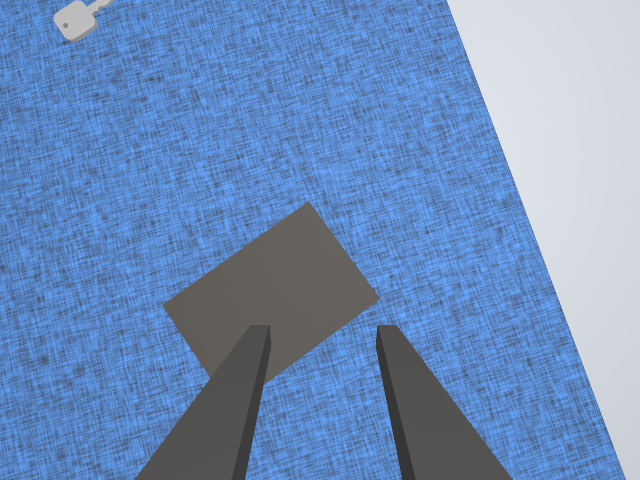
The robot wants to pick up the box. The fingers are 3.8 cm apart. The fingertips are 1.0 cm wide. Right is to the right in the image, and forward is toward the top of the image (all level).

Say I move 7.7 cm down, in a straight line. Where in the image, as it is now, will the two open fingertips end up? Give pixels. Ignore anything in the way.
(291, 309) and (355, 309)

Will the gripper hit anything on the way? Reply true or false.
true

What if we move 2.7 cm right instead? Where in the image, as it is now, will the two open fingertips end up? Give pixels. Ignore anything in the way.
(346, 334) and (453, 335)

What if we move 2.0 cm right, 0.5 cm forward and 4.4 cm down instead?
(326, 306) and (402, 306)
